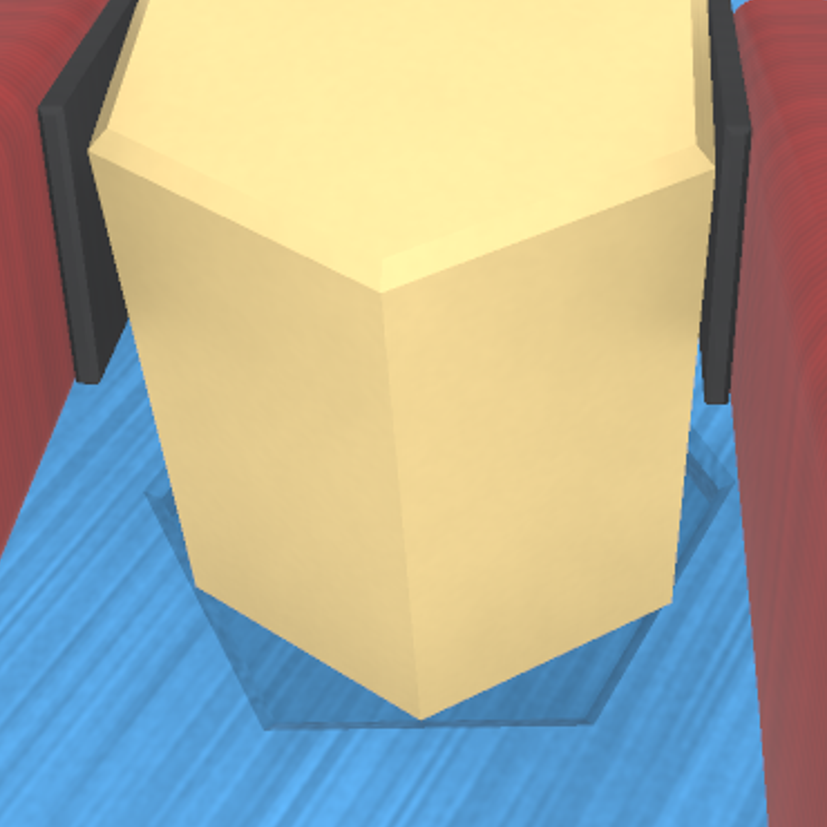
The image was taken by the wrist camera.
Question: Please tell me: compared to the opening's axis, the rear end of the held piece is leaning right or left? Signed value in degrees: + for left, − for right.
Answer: -2
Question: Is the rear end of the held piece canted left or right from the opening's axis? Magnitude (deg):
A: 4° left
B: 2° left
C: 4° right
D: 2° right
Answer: D
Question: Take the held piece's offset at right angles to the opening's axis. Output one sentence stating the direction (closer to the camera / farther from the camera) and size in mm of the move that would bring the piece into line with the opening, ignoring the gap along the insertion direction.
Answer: Move it 1.1 mm farther from the camera.
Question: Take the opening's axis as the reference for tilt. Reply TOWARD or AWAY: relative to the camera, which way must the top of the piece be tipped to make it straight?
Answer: TOWARD
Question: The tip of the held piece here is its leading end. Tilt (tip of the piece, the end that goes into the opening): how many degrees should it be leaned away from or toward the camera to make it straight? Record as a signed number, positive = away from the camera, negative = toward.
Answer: 2°
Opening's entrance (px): (439, 486)
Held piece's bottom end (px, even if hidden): (444, 491)
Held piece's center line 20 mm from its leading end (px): (432, 302)
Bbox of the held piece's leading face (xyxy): [220, 321, 654, 697]
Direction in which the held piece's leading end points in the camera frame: [0.00, 0.72, 0.70]
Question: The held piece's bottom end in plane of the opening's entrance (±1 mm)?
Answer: Yes
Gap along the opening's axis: 1.0 mm
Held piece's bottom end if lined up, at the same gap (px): (438, 478)
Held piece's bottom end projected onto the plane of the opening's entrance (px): (445, 498)
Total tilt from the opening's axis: 3°
